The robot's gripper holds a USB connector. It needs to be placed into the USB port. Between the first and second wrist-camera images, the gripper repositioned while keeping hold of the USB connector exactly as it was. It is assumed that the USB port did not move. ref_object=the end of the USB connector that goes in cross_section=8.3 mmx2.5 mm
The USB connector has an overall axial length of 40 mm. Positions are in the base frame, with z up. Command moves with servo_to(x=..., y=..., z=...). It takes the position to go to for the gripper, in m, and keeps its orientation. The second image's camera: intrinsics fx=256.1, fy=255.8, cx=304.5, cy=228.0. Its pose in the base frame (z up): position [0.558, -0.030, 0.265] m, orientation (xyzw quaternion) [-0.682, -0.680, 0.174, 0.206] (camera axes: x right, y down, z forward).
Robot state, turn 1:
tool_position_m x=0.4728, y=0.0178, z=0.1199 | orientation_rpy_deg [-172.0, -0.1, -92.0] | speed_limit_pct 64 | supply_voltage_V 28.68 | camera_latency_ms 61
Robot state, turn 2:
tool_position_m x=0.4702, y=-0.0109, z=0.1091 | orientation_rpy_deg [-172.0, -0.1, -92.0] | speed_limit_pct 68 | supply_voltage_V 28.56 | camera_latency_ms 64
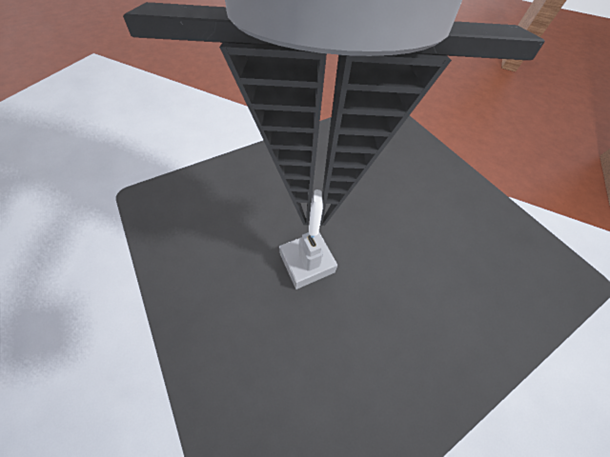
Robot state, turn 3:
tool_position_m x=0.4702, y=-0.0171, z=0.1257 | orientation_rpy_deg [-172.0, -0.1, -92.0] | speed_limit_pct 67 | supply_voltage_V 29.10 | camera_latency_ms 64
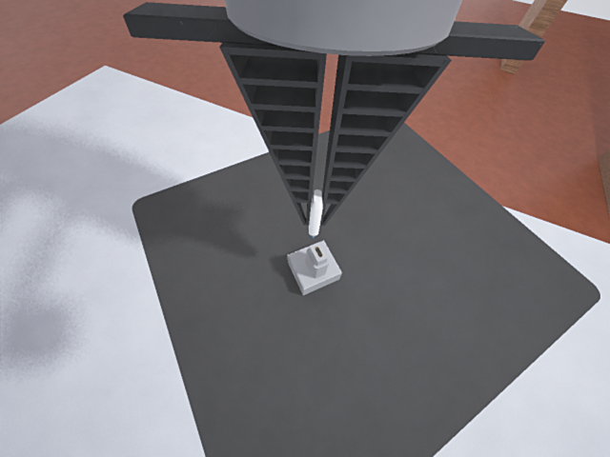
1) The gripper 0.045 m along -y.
servo_to(x=0.4702, y=-0.0621, z=0.1257)

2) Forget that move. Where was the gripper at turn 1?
x=0.4728, y=0.0178, z=0.1199

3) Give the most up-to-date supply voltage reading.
29.10 V
